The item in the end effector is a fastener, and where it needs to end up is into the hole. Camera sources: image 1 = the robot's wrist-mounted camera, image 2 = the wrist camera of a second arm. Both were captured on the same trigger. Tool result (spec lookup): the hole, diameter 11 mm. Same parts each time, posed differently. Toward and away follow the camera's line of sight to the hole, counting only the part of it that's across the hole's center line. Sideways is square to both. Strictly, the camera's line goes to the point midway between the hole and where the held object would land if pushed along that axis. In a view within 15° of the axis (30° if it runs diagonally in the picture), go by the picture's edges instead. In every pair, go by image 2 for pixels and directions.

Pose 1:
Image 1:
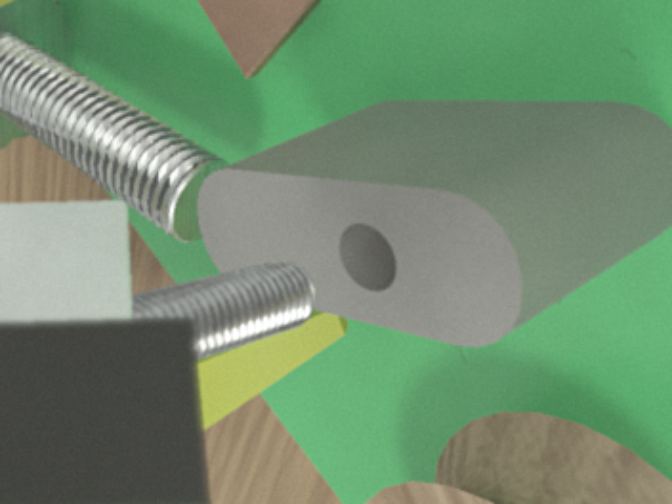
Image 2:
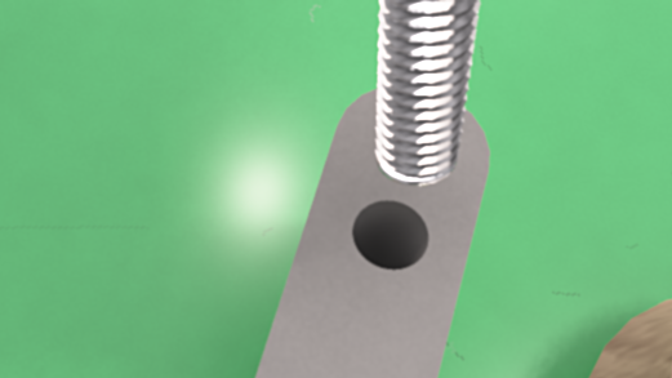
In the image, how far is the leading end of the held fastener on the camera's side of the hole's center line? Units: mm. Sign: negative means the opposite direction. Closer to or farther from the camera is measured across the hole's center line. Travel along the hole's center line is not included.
-1
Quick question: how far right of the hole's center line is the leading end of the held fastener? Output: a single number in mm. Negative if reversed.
-1
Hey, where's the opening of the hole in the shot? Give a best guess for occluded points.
x=390, y=234
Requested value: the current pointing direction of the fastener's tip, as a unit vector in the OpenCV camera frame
[0.13, 0.54, 0.83]

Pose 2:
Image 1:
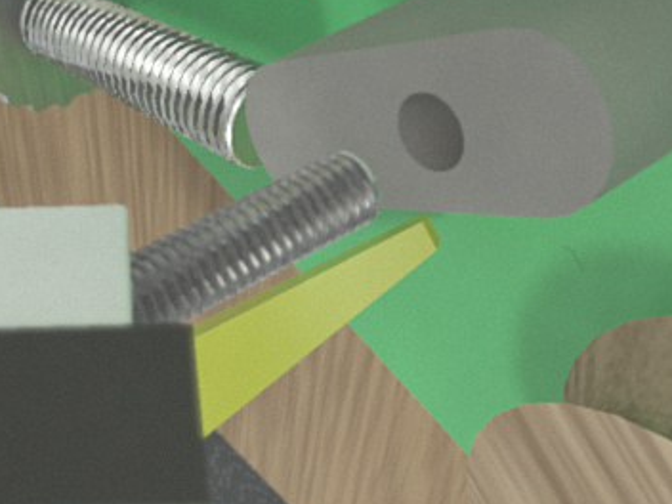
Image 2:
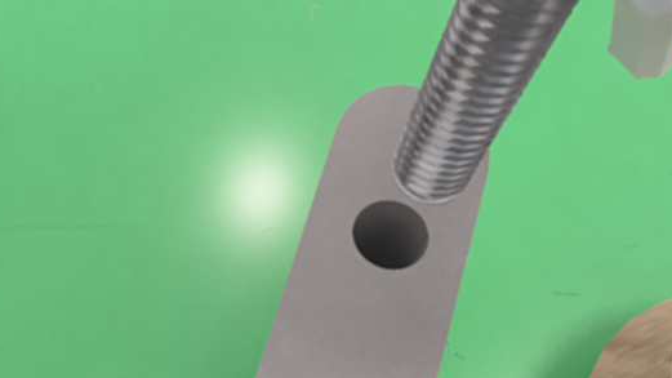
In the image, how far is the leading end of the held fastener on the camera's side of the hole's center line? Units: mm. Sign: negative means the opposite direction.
-2
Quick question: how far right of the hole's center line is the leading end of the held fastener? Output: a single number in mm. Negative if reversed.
1
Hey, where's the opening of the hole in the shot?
x=390, y=234
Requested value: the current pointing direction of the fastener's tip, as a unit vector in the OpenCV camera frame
[-0.03, 0.29, 0.96]

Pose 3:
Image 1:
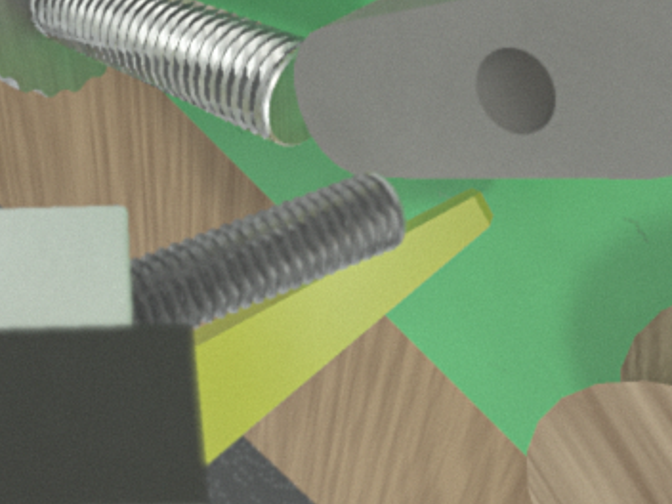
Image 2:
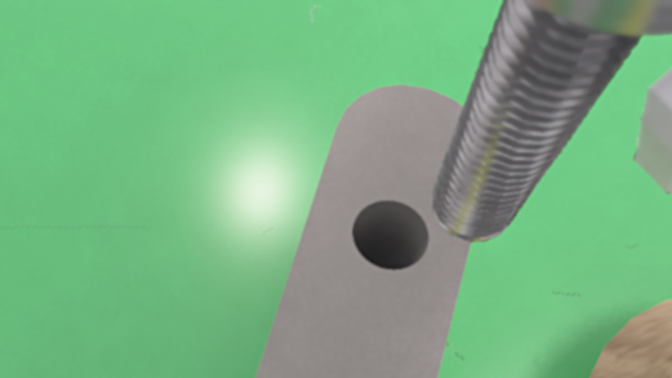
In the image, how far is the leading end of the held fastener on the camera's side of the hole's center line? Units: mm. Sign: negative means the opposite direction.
3
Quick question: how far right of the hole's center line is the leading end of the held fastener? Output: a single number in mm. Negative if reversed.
7
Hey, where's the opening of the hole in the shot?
x=390, y=234
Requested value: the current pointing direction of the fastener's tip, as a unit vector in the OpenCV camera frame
[0.10, 0.16, 0.98]
